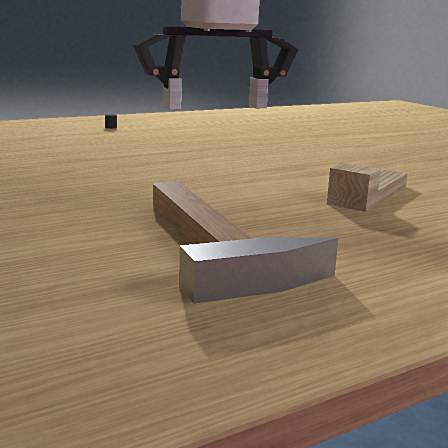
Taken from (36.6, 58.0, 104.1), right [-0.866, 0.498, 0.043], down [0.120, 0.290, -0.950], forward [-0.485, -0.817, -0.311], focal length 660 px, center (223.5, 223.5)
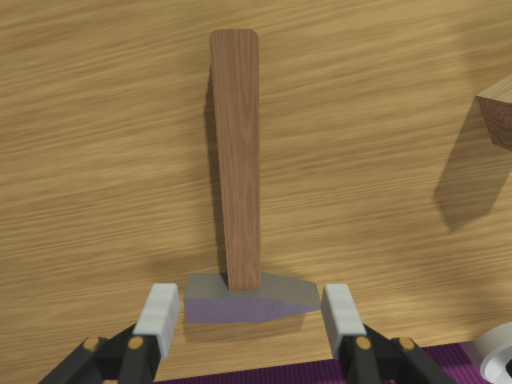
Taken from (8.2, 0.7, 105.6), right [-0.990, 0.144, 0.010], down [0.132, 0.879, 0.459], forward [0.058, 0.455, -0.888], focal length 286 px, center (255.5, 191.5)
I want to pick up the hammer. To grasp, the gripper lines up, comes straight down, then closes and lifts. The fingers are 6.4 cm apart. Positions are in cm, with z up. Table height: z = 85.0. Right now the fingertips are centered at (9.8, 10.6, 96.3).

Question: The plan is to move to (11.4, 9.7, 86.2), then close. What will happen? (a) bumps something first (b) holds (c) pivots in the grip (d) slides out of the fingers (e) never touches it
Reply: c

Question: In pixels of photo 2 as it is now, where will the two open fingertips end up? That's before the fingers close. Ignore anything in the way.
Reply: (186, 184) and (271, 185)

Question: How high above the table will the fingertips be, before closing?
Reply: 1.2 cm

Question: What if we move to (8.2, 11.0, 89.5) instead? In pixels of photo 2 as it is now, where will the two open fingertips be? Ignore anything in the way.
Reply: (227, 216) and (323, 217)

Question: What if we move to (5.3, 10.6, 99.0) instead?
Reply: (284, 339) and (461, 339)

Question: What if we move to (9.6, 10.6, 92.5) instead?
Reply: (197, 242) and (309, 243)

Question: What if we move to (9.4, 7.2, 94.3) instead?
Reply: (177, 207) and (317, 208)
